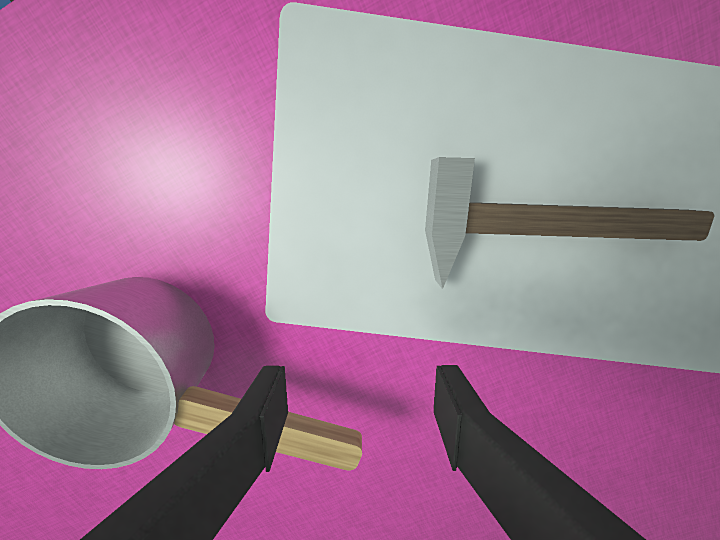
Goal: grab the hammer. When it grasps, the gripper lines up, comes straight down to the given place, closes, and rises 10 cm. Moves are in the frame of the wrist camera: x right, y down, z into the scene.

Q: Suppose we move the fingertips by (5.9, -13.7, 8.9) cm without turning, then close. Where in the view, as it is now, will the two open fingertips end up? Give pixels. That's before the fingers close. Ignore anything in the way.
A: (406, 133) and (489, 132)

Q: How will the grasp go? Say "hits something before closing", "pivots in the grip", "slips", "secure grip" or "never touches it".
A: never touches it

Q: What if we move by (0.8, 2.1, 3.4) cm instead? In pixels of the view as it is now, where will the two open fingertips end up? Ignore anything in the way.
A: (319, 406) and (433, 405)

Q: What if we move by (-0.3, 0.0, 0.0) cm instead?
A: (278, 389) and (426, 388)

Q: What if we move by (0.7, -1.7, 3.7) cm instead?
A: (319, 326) and (431, 325)

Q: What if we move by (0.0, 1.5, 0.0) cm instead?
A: (286, 429) and (434, 428)
